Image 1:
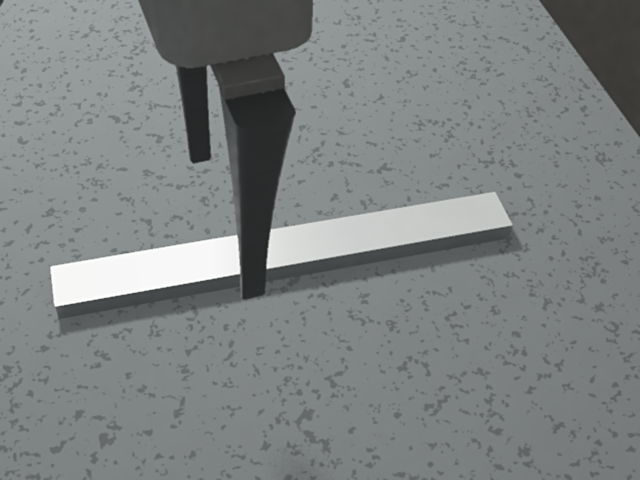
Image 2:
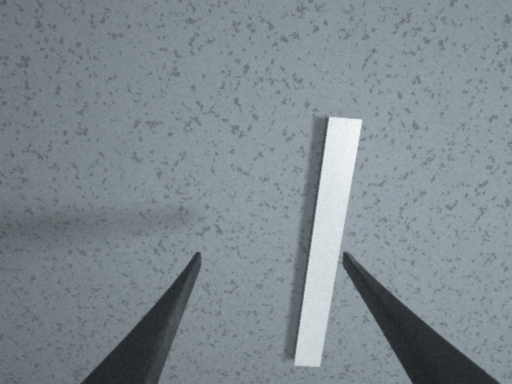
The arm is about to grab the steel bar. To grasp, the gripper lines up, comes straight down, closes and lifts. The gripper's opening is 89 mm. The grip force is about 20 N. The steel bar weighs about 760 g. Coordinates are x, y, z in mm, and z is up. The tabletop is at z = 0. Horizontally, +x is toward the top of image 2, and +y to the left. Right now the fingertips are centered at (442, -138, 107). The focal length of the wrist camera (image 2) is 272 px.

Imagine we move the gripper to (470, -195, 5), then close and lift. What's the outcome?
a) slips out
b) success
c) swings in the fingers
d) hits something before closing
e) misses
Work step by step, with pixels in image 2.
Open fingertips: (279, 180) and (371, 180)
Their height above the table: 5 mm
Way in: clear.
The fingers overlap it by 7 mm from their tips.
Width at the pads: 28 mm
Once gripped, the pads press on it head-on.
Weight: about 760 g
Center of mass: (322, 254), 79 mm horizontally from the middle of where it's gripped
That's more twist than the pads can resist.
Answer: c

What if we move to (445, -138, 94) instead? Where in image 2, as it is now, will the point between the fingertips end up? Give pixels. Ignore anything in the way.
(270, 244)

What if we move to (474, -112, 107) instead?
(229, 209)
